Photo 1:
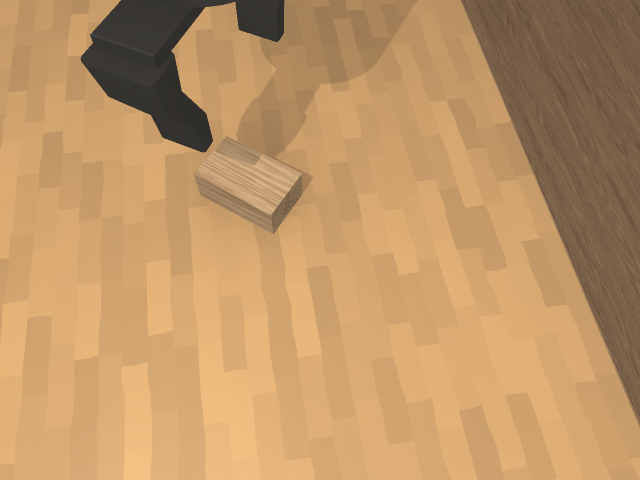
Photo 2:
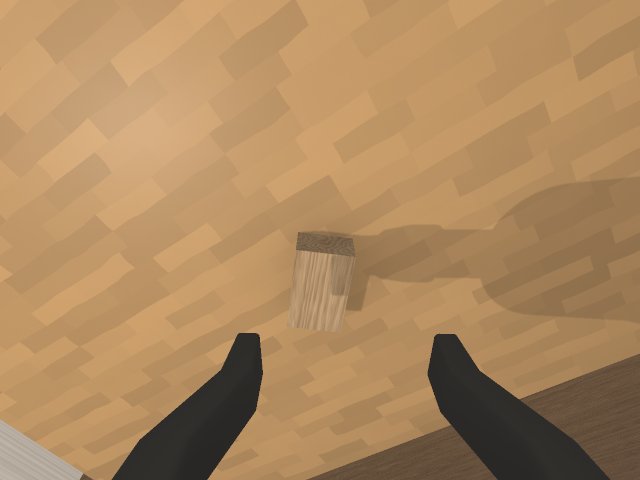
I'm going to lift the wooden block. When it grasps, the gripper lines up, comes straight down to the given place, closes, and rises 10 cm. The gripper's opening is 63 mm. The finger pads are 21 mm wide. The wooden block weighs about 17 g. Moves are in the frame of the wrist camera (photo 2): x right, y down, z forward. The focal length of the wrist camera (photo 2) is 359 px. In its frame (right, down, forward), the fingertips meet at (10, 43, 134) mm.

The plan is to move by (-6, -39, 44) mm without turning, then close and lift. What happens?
It's held firmly, and lifts cleanly.

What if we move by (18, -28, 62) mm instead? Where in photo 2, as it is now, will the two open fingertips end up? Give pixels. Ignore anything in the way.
(313, 267) and (429, 267)

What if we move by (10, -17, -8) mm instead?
(285, 314) and (465, 315)

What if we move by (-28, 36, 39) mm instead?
(217, 403) and (347, 403)

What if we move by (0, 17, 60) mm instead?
(279, 351) and (396, 351)

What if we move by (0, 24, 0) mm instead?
(261, 418) and (430, 419)

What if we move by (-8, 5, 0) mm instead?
(241, 369) and (410, 369)

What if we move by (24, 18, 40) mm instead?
(324, 366) and (454, 366)

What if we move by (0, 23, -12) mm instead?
(255, 434) and (441, 435)
